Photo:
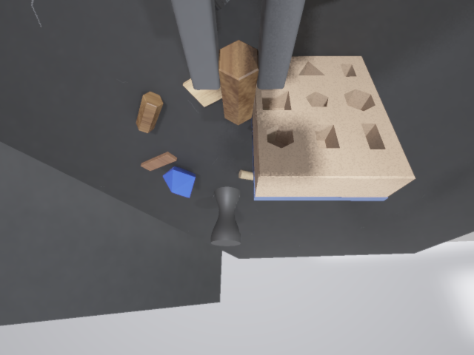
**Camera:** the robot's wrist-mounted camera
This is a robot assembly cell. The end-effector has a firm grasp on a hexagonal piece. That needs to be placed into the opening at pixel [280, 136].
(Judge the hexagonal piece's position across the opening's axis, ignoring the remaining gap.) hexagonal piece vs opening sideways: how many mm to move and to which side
30.3 mm, right

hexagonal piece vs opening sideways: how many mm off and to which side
30.3 mm, left

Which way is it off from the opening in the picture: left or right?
Left

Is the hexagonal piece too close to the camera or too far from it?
Too far

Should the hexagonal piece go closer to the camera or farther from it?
Closer

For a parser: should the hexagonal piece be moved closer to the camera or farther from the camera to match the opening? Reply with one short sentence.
It should be moved closer to the camera.

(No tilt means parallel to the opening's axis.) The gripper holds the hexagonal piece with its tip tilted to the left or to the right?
The tip is tilted to the left.

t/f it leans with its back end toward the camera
true

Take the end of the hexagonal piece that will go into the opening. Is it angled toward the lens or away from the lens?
Away from the lens
